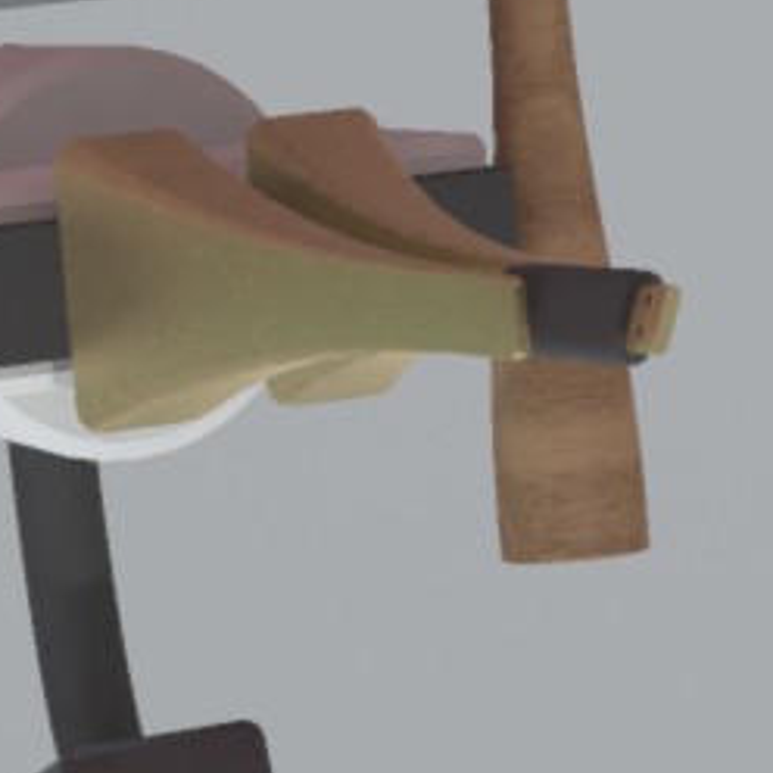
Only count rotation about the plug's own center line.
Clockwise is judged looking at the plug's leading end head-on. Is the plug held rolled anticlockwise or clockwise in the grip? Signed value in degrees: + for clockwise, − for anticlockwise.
22.7
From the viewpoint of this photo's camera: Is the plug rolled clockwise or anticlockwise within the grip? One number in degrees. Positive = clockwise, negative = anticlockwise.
22.7
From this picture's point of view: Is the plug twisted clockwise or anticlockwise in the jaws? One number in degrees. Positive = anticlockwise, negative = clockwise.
-22.7
